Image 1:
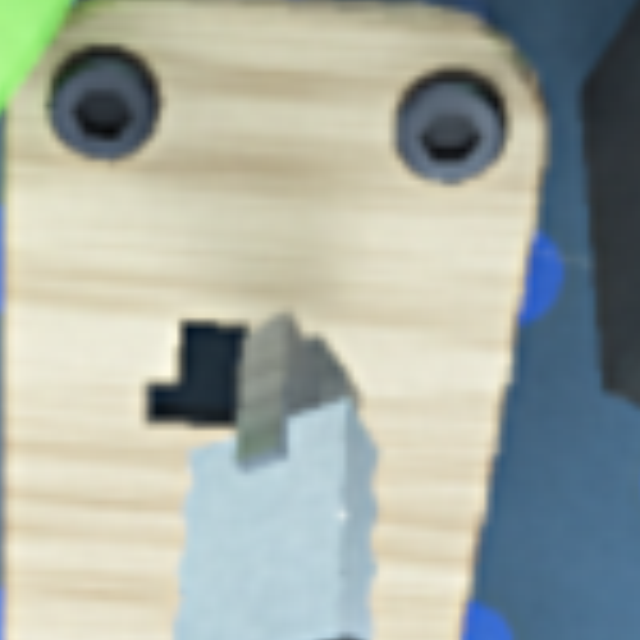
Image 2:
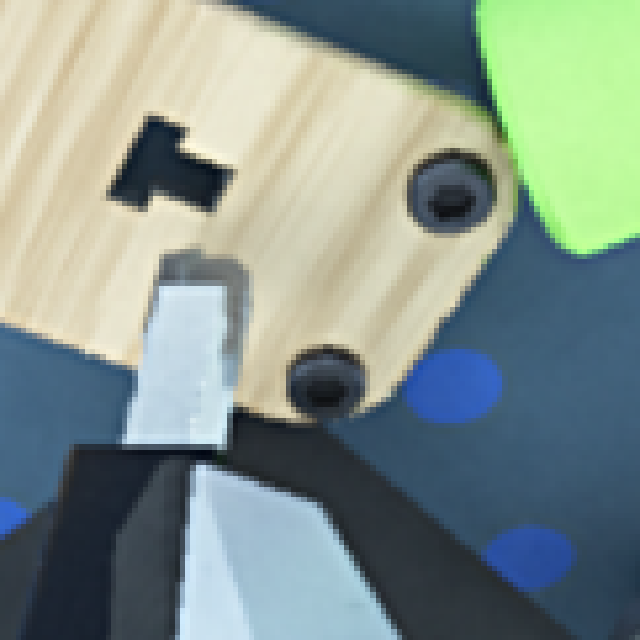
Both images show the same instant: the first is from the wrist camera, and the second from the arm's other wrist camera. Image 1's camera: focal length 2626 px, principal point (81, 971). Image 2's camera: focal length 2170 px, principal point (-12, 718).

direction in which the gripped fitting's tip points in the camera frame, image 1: [0.08, -0.82, 0.56]
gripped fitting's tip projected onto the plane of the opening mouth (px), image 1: (291, 309)
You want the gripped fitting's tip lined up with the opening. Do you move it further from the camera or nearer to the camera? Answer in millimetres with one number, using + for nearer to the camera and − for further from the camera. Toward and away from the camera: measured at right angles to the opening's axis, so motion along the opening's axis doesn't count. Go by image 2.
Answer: +6
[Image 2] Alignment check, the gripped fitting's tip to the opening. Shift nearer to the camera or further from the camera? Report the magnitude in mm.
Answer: nearer, 6 mm
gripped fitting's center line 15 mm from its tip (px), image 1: (279, 527)
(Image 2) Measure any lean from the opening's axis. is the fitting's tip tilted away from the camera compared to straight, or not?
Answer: yes
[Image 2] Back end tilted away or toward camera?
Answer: toward
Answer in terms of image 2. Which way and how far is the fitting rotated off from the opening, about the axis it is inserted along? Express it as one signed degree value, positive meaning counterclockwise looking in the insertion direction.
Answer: +30°
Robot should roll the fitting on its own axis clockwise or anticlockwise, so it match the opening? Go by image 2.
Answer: clockwise
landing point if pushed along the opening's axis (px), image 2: (213, 245)
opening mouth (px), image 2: (175, 174)
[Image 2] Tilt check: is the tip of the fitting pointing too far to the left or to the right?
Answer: right
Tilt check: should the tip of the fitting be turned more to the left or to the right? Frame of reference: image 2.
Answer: left
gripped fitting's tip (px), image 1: (290, 333)
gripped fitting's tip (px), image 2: (213, 265)
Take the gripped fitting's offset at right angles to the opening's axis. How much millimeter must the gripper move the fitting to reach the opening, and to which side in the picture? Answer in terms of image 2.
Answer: 3 mm to the left
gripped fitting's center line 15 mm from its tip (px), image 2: (185, 395)
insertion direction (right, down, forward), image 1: [0.08, -0.75, 0.65]
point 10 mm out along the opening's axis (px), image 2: (171, 263)
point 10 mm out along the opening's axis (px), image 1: (201, 483)
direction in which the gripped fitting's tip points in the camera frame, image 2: [0.19, -0.71, 0.67]
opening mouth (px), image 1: (210, 375)
